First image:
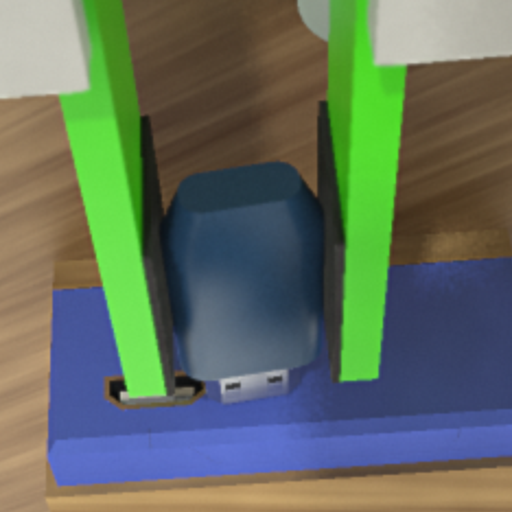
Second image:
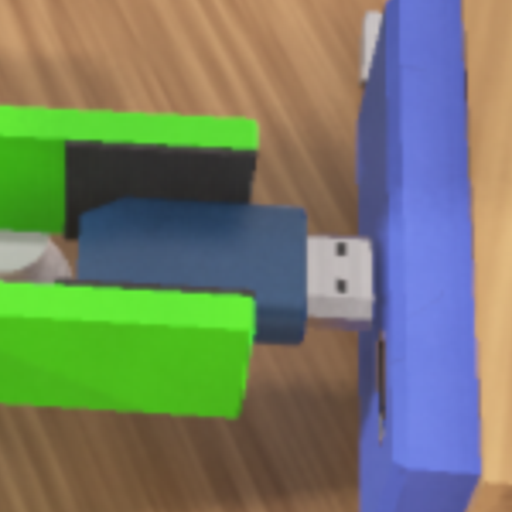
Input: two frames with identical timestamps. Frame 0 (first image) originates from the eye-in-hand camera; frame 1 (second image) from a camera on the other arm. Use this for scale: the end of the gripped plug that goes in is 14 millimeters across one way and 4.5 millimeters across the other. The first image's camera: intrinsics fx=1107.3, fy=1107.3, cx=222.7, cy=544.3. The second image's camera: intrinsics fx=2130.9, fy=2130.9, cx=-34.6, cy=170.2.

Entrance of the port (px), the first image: [156, 390]
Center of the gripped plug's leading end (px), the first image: [253, 388]
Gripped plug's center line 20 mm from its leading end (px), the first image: [246, 297]
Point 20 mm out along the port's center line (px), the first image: [140, 303]
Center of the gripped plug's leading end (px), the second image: [371, 279]
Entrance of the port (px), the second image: [382, 384]
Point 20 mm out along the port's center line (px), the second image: [228, 372]
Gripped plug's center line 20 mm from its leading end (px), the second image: [221, 271]
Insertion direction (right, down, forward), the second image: [1.00, 0.07, -0.07]
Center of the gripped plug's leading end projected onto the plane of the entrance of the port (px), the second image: [382, 280]
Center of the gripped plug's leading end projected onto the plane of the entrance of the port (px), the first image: [253, 394]
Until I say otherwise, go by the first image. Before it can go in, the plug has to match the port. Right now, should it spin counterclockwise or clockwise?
clockwise
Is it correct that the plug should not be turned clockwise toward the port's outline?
No
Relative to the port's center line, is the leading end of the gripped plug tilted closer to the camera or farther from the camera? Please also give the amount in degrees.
1° closer
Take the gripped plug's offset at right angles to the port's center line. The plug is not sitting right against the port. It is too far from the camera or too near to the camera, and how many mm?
Too near to the camera, by 3 mm.
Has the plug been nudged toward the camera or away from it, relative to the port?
Toward it
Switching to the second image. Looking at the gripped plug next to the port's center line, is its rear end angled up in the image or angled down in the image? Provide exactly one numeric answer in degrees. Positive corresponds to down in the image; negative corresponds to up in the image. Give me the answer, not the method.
1
